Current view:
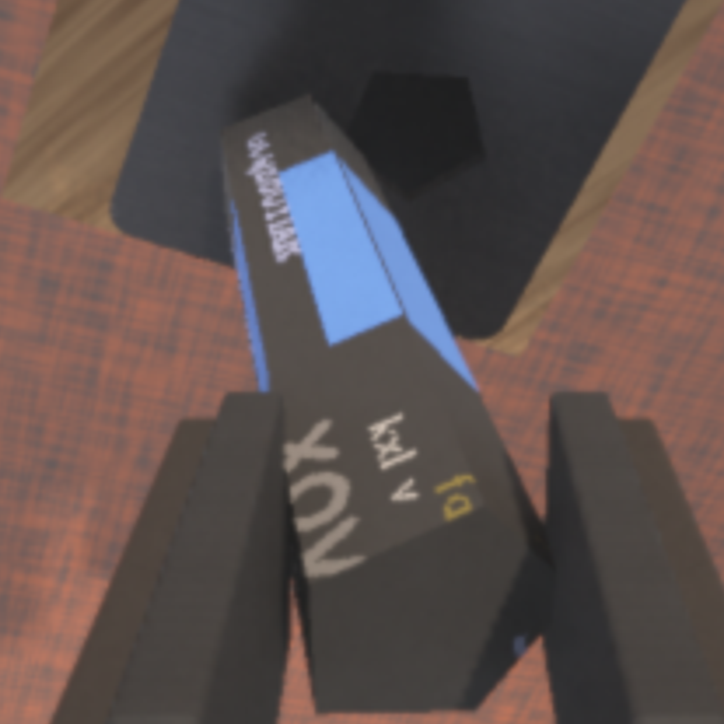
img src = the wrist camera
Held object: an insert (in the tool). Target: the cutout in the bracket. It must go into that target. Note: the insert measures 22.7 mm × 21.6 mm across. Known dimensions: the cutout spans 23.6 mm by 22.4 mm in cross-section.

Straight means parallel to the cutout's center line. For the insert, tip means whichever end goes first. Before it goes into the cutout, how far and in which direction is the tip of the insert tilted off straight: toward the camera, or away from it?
2° away from the camera
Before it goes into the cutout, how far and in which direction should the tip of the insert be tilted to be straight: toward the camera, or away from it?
2° toward the camera
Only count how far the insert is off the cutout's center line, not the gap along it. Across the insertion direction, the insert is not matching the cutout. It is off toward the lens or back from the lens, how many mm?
Back from the lens, 3.0 mm.
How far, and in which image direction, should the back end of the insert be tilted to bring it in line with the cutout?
11° to the left
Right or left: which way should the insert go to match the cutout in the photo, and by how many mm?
Right, 19.7 mm
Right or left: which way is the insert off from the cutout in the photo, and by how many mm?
Left, 19.7 mm
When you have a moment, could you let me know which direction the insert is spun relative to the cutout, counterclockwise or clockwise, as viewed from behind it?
Counterclockwise
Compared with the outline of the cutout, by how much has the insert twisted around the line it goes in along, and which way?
Anticlockwise, 22°.
